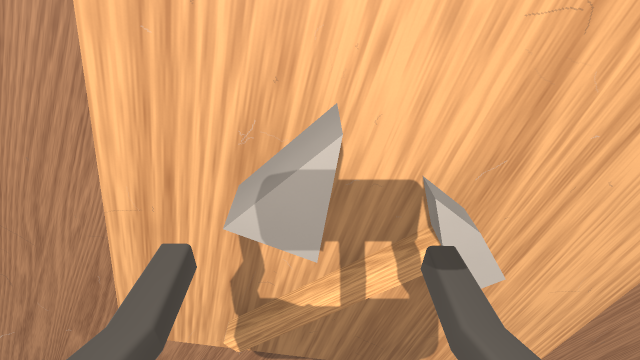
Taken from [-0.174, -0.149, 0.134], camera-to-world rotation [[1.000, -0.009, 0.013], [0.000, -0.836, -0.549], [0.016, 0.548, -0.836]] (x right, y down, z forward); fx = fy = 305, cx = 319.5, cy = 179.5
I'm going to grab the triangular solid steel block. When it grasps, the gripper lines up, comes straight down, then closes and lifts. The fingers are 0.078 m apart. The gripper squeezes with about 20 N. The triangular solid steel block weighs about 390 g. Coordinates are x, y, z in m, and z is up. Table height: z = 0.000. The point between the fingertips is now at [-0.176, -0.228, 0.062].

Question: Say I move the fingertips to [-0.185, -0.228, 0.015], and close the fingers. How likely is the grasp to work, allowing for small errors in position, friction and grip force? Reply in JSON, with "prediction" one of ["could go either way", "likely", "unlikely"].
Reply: {"prediction": "likely"}

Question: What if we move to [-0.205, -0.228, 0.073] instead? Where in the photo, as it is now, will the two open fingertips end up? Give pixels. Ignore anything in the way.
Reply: [85, 285] and [340, 287]
